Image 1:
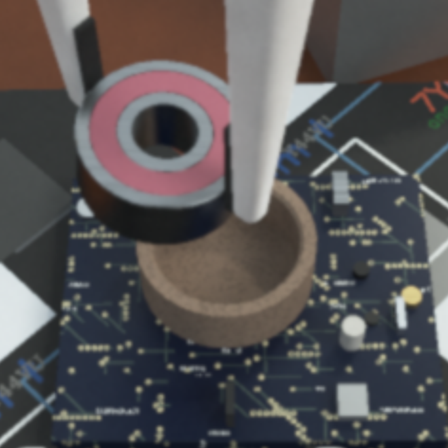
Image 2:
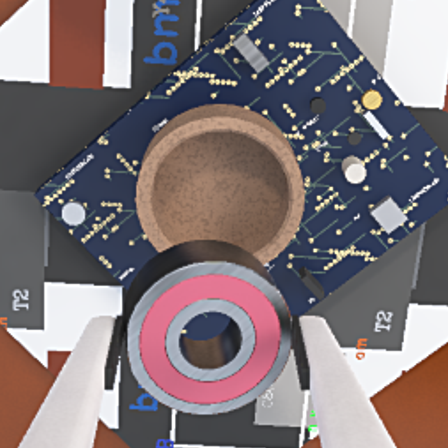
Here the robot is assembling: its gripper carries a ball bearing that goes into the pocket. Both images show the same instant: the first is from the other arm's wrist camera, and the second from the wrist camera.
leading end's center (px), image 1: (161, 171)
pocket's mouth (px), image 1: (226, 238)
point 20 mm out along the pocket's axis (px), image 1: (225, 192)
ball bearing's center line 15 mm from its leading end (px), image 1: (165, 132)
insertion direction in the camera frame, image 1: [0.05, 0.49, 0.87]
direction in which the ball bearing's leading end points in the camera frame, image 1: [-0.07, 0.43, 0.90]
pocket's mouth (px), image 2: (220, 199)
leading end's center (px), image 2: (201, 313)
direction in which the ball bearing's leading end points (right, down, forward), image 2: [-0.13, -0.30, 0.94]
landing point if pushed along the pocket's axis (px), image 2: (202, 252)
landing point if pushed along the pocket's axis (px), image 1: (170, 268)

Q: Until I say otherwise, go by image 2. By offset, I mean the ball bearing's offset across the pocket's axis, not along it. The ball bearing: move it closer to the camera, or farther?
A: Closer

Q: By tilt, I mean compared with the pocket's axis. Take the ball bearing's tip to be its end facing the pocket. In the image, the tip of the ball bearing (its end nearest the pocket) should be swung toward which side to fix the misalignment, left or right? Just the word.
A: right

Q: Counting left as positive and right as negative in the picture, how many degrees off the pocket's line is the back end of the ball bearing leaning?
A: -7.7°

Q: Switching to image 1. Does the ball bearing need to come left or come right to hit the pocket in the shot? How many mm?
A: Right, 14.8 mm

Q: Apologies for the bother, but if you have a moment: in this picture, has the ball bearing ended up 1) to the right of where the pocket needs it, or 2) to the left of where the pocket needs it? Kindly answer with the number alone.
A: 2
